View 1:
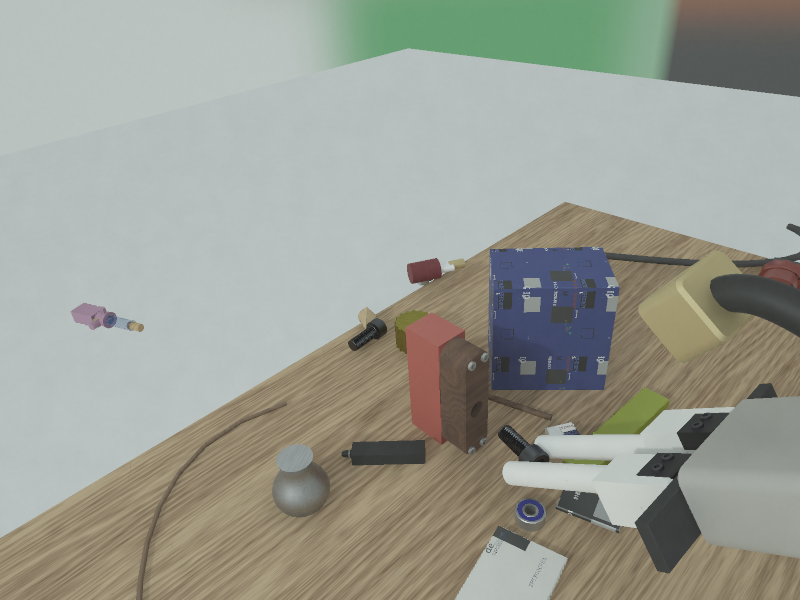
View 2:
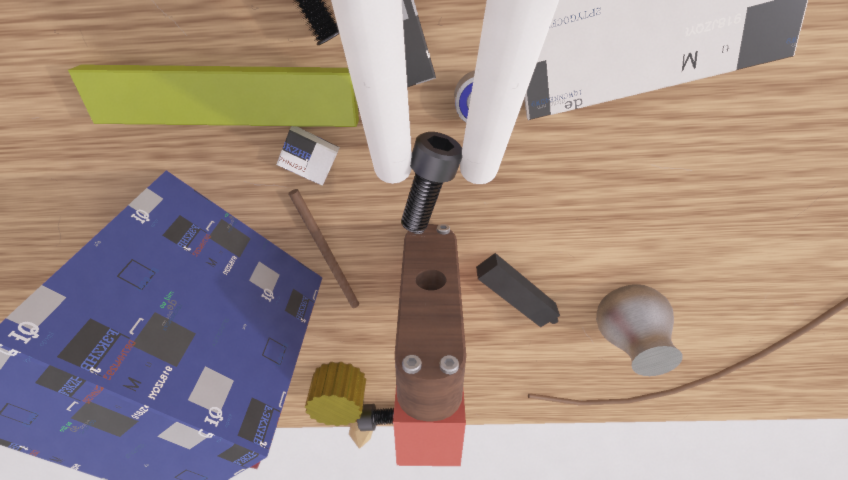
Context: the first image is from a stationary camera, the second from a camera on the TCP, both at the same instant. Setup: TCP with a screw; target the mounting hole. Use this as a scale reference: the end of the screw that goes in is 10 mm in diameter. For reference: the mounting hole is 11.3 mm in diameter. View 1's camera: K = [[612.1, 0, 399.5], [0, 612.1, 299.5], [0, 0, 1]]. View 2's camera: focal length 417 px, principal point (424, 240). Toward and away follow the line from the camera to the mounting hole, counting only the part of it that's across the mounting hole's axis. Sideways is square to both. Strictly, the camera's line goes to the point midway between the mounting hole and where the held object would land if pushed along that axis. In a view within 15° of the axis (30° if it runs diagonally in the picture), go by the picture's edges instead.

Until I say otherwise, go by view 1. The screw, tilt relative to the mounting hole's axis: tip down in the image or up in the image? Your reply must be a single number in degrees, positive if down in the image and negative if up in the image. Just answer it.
-9
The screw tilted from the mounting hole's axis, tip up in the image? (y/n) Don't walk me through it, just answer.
yes
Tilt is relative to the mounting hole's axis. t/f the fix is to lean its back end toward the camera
false
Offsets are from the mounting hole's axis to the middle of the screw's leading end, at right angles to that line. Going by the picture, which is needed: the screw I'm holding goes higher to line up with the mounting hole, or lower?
higher
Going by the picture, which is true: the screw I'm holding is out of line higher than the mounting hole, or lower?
lower
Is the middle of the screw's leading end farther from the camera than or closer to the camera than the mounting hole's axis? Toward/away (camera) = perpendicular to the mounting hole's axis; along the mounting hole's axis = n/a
farther
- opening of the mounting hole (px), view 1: (477, 409)
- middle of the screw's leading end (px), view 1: (504, 431)
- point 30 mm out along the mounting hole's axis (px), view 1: (516, 435)
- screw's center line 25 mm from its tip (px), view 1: (529, 456)
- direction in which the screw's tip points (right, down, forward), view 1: [-0.44, -0.38, 0.81]
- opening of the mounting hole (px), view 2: (430, 279)
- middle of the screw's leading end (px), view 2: (413, 224)
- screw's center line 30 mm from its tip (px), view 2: (437, 153)
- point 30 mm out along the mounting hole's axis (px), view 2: (432, 209)
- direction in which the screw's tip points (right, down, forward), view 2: [-0.26, 0.71, 0.65]
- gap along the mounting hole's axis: 16.3 mm
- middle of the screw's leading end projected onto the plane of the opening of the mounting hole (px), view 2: (414, 259)
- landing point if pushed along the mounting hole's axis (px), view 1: (483, 418)
